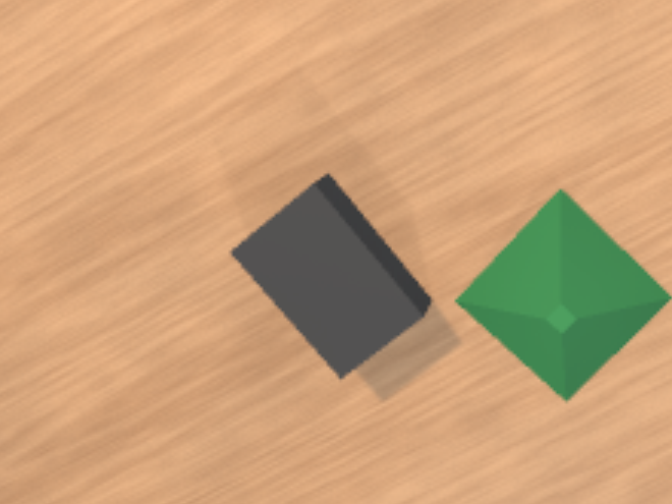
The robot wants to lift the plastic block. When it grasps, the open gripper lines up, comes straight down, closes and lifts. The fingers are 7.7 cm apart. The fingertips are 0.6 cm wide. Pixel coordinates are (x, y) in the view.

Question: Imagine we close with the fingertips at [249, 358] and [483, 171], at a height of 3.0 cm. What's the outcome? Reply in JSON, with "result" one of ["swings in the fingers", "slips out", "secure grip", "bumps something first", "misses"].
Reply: {"result": "misses"}
